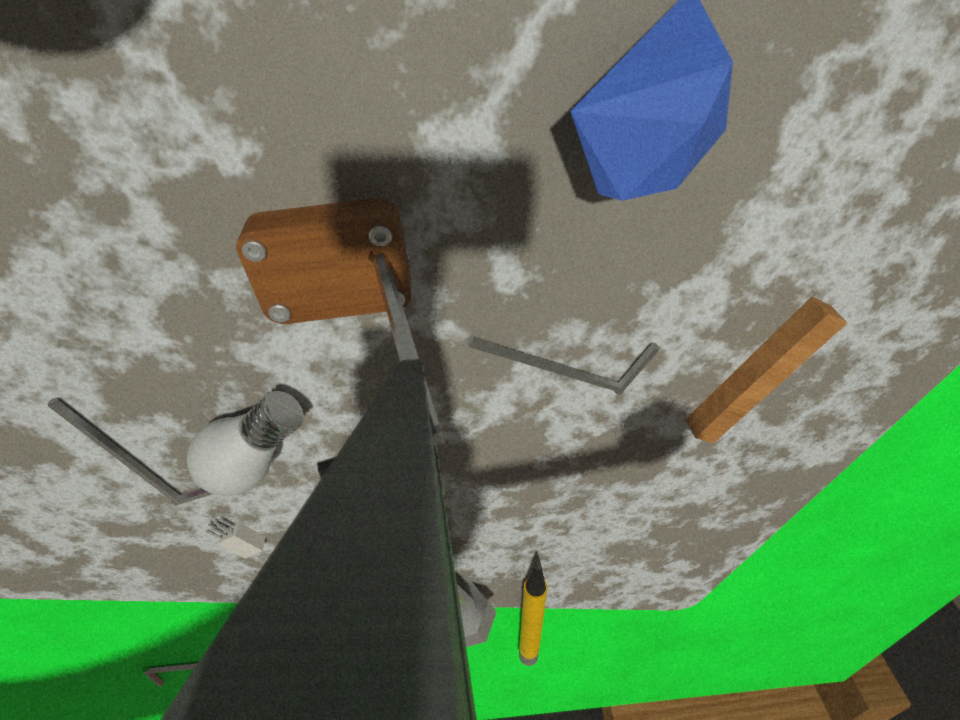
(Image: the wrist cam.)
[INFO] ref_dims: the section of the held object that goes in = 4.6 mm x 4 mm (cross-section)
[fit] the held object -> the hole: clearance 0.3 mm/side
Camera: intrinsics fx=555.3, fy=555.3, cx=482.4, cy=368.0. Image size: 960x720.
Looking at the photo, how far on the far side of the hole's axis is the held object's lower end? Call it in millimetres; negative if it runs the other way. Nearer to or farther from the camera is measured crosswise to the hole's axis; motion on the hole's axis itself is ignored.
-0.3
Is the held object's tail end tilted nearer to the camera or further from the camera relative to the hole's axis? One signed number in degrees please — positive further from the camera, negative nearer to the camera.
0.7
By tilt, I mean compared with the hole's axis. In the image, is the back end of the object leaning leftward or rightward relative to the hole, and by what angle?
Rightward, 10.9°
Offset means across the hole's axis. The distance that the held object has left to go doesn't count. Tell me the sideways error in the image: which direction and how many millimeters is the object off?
Right, 1.1 mm
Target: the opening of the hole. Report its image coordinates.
x=376, y=257
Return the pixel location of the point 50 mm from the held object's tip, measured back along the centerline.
x=413, y=372
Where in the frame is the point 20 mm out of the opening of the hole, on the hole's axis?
x=373, y=294
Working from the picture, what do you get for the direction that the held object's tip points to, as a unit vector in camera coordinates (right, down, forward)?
[-0.29, -0.68, 0.67]
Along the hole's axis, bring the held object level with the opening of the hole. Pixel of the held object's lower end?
x=380, y=256
